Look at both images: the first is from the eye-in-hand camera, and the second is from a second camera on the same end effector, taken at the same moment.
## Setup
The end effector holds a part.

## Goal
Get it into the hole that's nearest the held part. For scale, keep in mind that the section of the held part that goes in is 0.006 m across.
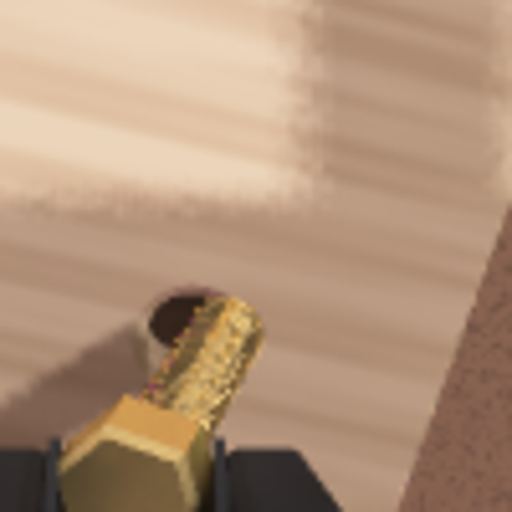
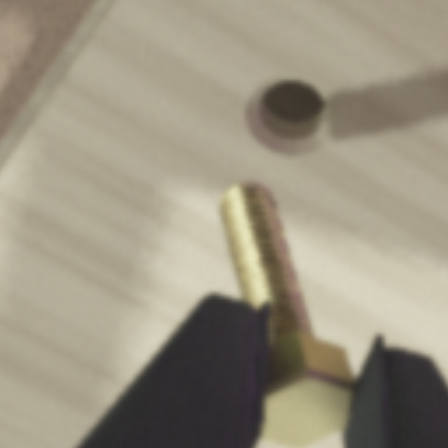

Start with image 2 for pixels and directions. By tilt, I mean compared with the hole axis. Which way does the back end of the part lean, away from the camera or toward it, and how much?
Away from the camera, 6 degrees.
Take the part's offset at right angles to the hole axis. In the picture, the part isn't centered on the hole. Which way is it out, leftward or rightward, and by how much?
Leftward, 3.5 mm
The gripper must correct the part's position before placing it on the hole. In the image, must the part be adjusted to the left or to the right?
To the right
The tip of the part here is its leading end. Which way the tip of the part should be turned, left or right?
It should be turned to the right.
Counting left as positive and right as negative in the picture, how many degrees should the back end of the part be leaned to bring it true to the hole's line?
15°
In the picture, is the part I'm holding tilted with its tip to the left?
Yes
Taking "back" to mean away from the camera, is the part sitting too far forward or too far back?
too far back
